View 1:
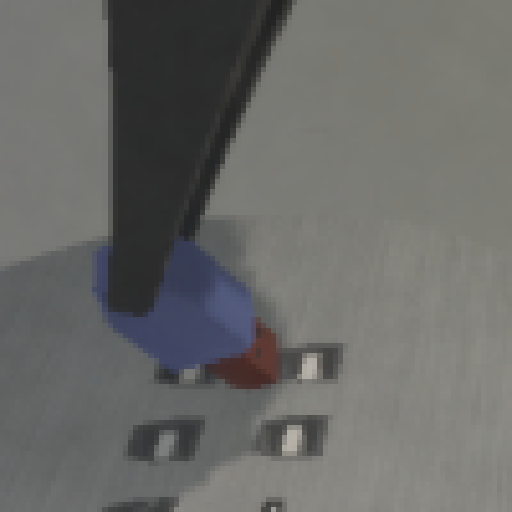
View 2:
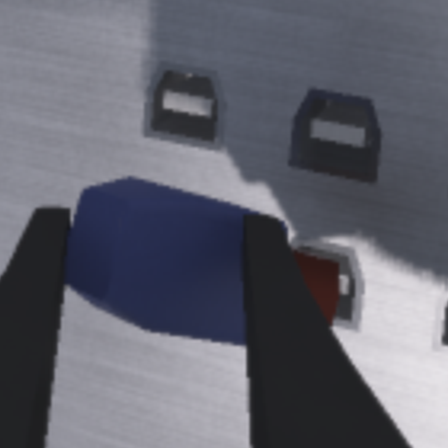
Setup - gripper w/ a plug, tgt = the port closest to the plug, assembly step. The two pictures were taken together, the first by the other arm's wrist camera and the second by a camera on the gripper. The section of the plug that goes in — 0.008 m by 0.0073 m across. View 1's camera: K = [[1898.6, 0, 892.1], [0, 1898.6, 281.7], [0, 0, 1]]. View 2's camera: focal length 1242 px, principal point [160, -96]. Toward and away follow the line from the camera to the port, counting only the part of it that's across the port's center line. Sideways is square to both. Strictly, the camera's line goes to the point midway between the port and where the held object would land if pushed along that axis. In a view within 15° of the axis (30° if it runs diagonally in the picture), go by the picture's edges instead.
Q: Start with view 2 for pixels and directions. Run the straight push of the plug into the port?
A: Not yet. Swing the plug's back end 25 deg right and 22 deg down in the image, pivoting on its tip. Move the plug 2 mm left and 4 mm down in the image. Then guide it straight in.
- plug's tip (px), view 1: [256, 366]
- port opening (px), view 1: [291, 436]
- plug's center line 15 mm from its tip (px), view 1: [200, 322]
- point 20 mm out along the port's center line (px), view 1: [274, 324]
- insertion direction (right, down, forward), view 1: [-0.05, 0.85, 0.53]
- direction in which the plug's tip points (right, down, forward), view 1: [0.23, 0.45, 0.86]
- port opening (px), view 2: [320, 281]
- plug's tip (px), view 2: [312, 288]
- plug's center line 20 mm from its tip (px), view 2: [189, 262]
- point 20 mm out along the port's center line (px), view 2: [272, 346]
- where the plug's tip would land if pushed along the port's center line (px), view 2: [337, 254]
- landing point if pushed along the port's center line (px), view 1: [266, 430]
